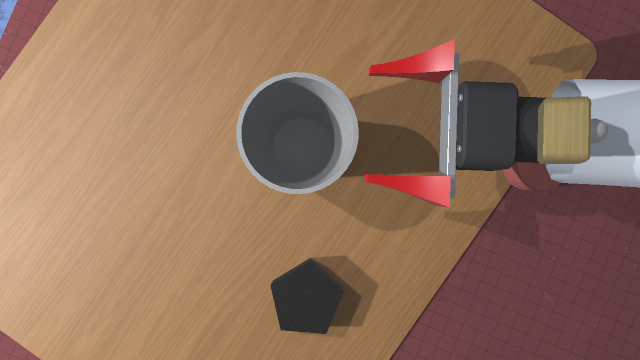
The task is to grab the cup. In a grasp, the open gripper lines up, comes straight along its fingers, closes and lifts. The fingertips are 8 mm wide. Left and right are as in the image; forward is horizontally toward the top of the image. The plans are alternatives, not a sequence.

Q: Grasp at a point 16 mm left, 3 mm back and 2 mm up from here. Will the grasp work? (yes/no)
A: no

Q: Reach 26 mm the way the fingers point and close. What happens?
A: A finger hits the cup on the way in.

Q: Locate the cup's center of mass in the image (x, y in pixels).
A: (300, 141)
